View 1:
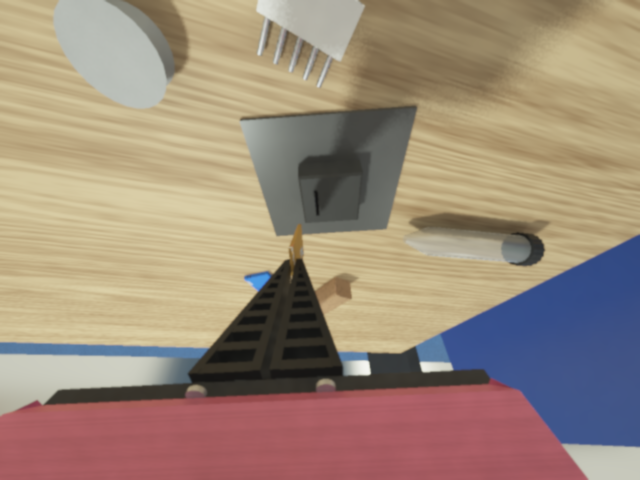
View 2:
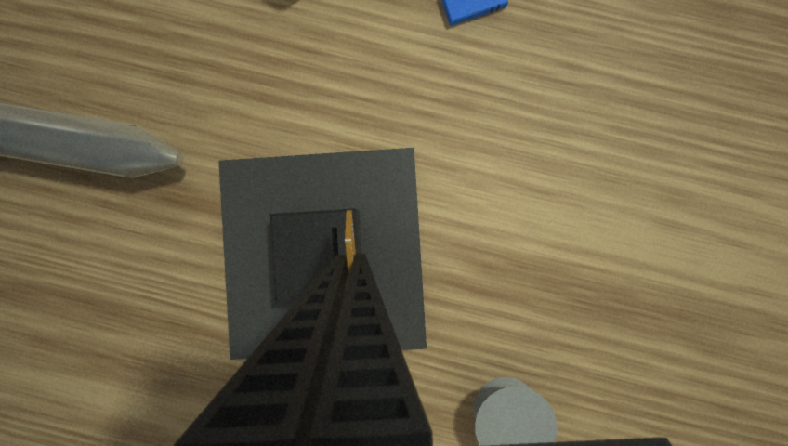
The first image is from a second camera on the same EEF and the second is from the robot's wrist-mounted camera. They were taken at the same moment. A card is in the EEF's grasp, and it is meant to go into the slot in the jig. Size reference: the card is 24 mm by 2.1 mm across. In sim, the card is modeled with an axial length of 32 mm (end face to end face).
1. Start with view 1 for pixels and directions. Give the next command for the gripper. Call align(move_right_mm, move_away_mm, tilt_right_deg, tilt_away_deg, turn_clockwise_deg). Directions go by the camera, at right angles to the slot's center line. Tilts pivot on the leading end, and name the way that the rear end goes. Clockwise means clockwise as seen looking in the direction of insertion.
align(11.4, -8.6, 7, 21, 0)
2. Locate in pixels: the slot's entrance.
(317, 203)
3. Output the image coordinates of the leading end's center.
(301, 239)
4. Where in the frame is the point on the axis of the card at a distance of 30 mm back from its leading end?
(292, 264)
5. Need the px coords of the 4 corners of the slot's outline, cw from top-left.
(314, 190), (317, 190), (319, 215), (316, 215)
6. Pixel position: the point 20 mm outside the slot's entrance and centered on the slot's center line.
(317, 223)
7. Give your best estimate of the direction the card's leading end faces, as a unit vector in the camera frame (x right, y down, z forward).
[0.09, -0.49, 0.87]
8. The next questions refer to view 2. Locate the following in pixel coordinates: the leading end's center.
(351, 237)
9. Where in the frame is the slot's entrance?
(335, 252)
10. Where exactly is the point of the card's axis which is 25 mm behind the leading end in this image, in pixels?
(351, 264)
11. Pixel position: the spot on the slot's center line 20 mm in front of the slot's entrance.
(327, 255)
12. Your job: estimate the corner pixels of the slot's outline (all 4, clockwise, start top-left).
(331, 227), (336, 227), (339, 276), (334, 277)
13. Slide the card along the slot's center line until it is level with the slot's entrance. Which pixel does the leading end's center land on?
(358, 235)
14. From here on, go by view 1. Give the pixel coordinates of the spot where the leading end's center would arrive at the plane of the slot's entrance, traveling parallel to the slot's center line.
(301, 212)
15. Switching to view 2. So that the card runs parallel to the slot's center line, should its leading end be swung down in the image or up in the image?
down
